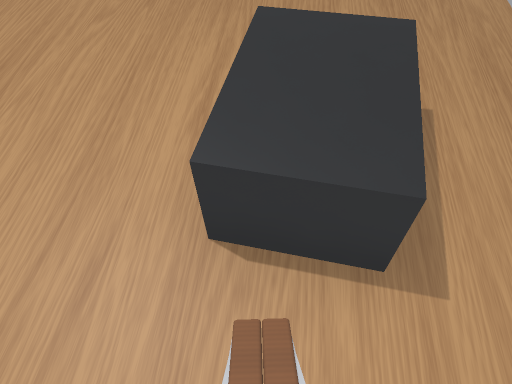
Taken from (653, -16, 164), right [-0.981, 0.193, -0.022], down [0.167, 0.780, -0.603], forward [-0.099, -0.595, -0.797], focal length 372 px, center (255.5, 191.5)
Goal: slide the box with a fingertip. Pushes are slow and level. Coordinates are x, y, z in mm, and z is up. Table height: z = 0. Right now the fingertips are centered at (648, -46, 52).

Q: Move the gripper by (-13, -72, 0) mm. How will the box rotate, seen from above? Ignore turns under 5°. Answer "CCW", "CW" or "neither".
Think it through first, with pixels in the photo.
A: The push goes from (262, 341) to (257, 154).
In the photo, it goes mostly up.
The center of mass is at (315, 126). Projected to the push's height, it's at (319, 91).
The push's line passes left of the center of mass.
Pushing up, left of the center of mass, turns it clockwise.
Answer: CW

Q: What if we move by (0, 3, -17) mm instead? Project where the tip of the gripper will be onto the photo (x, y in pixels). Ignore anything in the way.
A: (264, 365)
